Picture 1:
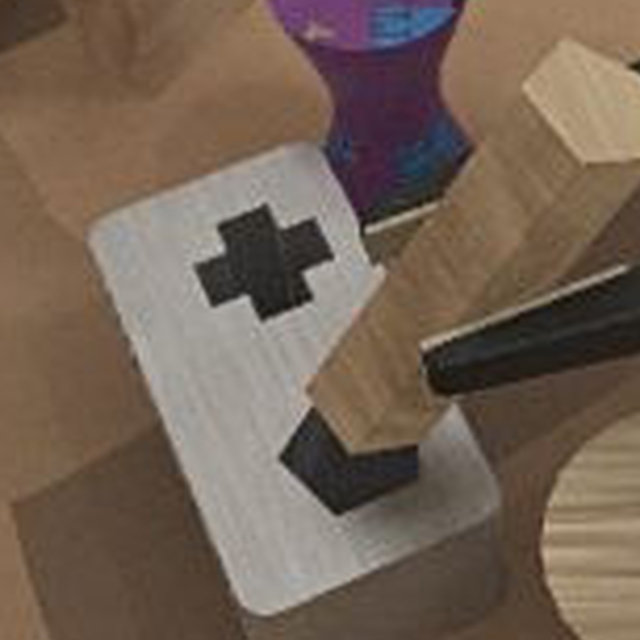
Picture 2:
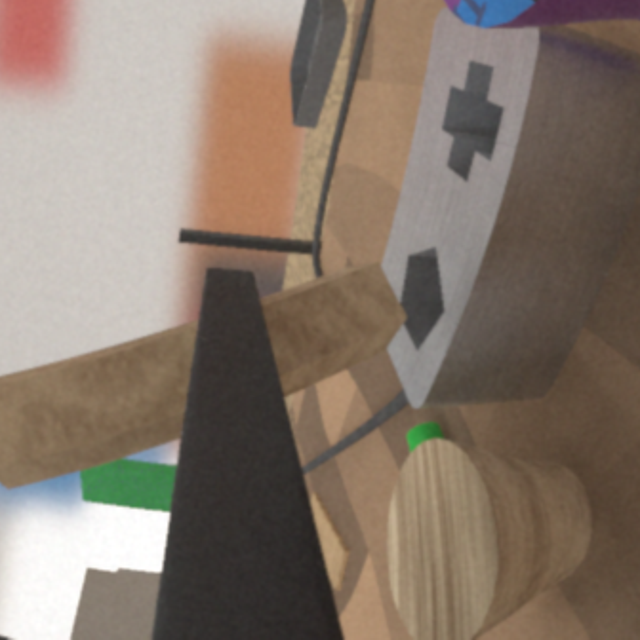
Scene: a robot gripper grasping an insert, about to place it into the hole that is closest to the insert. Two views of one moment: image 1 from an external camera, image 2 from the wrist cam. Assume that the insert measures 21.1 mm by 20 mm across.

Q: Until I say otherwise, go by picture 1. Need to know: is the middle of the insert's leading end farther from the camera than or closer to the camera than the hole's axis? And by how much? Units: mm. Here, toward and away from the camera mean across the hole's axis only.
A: Farther, 0.7 mm

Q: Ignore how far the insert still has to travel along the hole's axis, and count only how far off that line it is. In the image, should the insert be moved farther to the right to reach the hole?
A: No

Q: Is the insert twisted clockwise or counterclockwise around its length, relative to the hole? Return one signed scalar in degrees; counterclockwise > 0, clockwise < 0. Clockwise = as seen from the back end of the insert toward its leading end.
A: -2

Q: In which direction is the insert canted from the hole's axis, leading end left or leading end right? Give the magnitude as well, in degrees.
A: Left, 27°
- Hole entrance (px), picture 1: (354, 447)
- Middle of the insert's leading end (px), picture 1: (368, 399)
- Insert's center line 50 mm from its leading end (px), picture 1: (496, 233)
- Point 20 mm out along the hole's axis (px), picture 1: (341, 386)
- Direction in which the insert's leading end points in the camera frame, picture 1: [-0.41, 0.59, 0.70]
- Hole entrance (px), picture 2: (420, 295)
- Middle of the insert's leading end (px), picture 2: (372, 303)
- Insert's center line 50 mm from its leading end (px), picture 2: (152, 388)
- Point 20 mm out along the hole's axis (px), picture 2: (339, 291)
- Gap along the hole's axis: 13.1 mm
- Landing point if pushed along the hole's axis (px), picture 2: (425, 305)
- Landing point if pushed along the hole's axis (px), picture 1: (375, 438)
